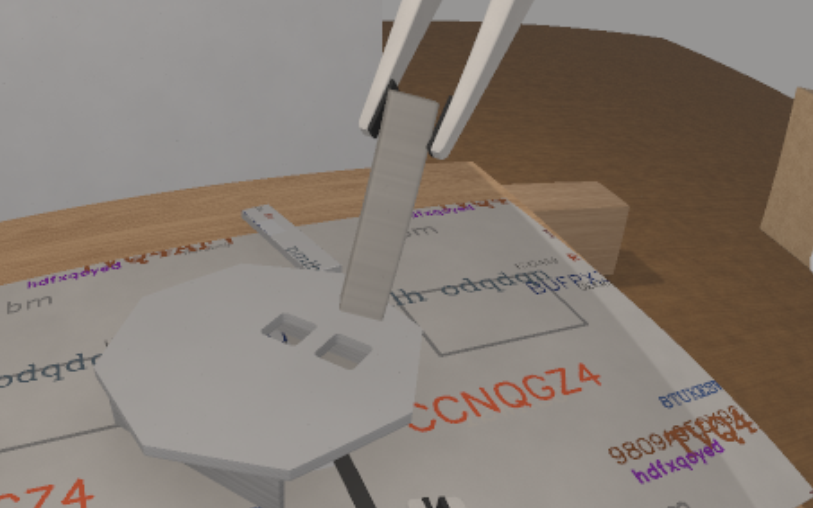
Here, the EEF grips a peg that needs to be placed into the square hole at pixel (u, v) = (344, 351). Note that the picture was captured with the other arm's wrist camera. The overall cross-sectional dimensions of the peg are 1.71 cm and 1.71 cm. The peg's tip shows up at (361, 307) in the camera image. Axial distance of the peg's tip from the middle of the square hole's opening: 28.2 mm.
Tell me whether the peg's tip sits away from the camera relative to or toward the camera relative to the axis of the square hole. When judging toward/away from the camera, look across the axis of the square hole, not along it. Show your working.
Bottom at (361, 307), square hole at (344, 351)
Gap along the axis ≈ 28.2 mm
Pushed straight in, it lands at (357, 365)
Its miss has a component of 13.0 px toward the camera
Scale that way ≈ 1.47 px/mm
Offset = 13.0 / 1.47 = 8.8 mm
Answer: Toward

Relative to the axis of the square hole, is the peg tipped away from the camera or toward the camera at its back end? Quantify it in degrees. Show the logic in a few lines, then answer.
If it were straight, the peg would be seen about 56° from end-on
It's seen about 69° from end-on
Its back end leans 69 - 56 = 13° away from the camera, so its bottom points toward the camera
Answer: Away, 13°

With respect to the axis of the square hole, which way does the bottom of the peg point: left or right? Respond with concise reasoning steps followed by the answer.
Bottom at (361, 307)
50 mm back along its center line: (392, 184)
If it were straight, that would be at (365, 188)
The difference has a component of 28.4 px right
At about 2.82 px/mm, that's 28.4 / 2.82 = 10.1 mm
Its back end leans asin(10.1 / 50) = 12° that way, so its bottom points left
Answer: Left

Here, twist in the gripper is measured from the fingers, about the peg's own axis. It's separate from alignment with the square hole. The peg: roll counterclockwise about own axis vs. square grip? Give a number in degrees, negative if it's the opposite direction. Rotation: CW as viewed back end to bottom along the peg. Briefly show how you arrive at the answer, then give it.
Across its bottom, its midline runs from (339, 302) to (382, 313)
Square in the fingers, that would run from (342, 299) to (380, 316)
So it's rolled about 28° counterclockwise
Answer: 28

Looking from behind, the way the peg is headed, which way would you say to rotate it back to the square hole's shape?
Clockwise.

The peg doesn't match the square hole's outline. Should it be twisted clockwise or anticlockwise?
clockwise
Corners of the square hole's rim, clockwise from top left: (312, 354), (336, 332), (375, 347), (351, 371)
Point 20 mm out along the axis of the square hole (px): (345, 311)
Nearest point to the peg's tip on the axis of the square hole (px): (346, 294)
